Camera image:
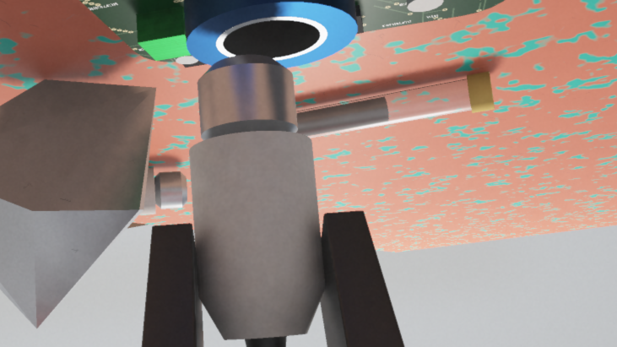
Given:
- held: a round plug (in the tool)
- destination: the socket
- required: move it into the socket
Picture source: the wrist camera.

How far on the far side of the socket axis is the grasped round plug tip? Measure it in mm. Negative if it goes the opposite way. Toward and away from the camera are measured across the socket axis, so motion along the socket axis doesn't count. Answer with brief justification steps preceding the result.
Leading end at (243, 67), socket at (271, 40)
Gap along the axis ≈ 5.0 mm
Pushed straight in, it lands at (241, 38)
Its miss has a component of 4.3 px nearer to the camera
Scale that way ≈ 2.28 px/mm
Offset = 4.3 / 2.28 = 1.9 mm
So: -1.9
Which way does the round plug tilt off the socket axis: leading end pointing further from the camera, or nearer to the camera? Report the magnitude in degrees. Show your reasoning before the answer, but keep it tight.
If it were straight, the round plug would be seen about 70° from end-on
It's seen about 70° from end-on
Its tail end leans 70 - 70 = 0°
So: 0 degrees
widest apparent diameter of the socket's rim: 98 px
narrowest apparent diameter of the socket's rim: 38 px
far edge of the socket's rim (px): (272, 58)
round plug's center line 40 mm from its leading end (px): (263, 305)
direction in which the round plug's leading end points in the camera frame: [-0.07, -0.98, 0.16]
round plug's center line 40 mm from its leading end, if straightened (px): (263, 305)
